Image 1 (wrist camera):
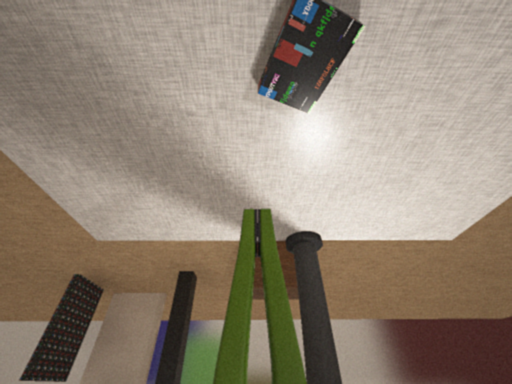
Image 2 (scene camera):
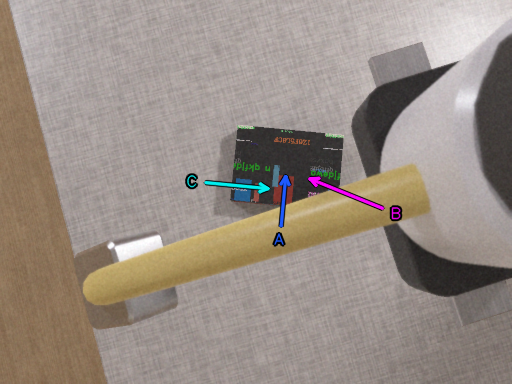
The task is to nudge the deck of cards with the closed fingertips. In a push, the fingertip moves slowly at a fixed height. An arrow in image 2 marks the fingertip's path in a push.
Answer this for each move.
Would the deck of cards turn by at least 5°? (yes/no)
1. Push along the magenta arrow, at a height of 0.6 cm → no
